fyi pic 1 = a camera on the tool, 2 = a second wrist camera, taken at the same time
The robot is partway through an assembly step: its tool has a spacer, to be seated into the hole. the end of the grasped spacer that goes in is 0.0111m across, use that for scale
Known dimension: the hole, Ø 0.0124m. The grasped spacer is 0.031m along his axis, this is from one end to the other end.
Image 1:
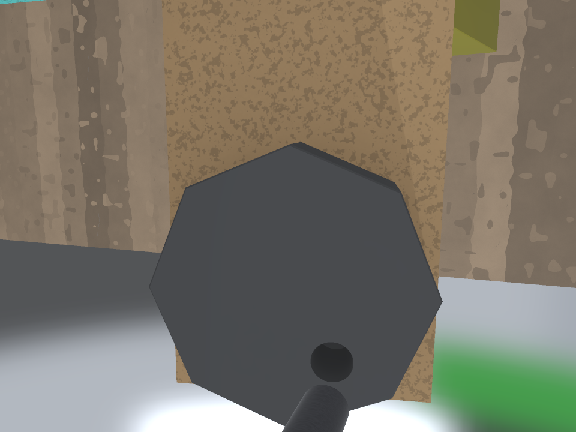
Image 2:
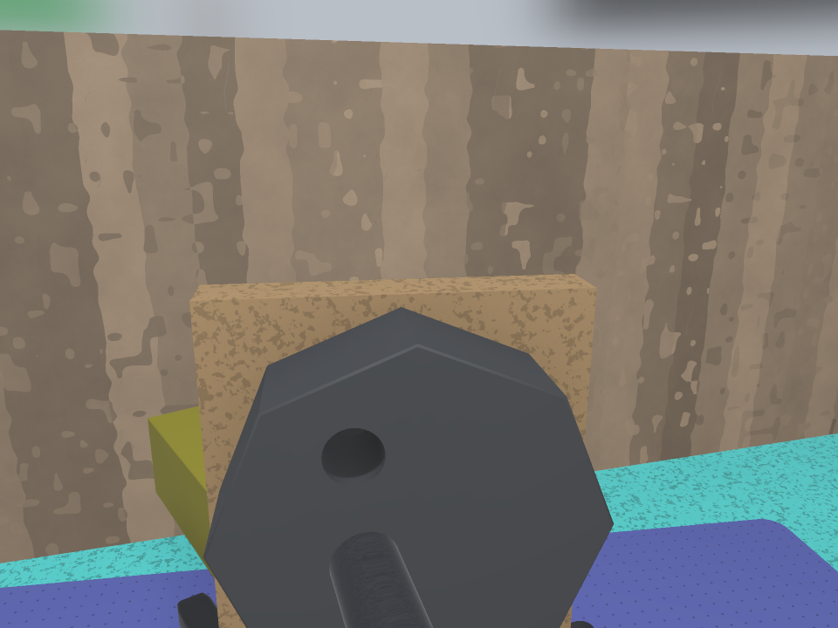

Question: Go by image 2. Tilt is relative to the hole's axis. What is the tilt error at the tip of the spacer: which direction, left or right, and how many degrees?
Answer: Left, 9°
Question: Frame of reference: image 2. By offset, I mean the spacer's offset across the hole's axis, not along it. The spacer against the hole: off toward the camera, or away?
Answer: away
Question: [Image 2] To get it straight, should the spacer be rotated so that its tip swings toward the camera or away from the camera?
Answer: Away from the camera
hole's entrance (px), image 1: (331, 362)
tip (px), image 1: (324, 408)
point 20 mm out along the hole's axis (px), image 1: (327, 400)
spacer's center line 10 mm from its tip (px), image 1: (313, 430)
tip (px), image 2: (364, 562)
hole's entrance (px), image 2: (353, 457)
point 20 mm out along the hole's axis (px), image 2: (360, 514)
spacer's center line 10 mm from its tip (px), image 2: (381, 607)
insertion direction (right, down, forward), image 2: [-0.14, -0.28, 0.95]
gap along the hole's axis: 28.7 mm
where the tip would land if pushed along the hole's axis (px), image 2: (354, 471)
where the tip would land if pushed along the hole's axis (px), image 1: (331, 352)
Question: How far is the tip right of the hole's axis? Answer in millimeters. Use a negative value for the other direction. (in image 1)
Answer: -0.4
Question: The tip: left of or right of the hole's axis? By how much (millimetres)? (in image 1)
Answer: left, 0.4 mm
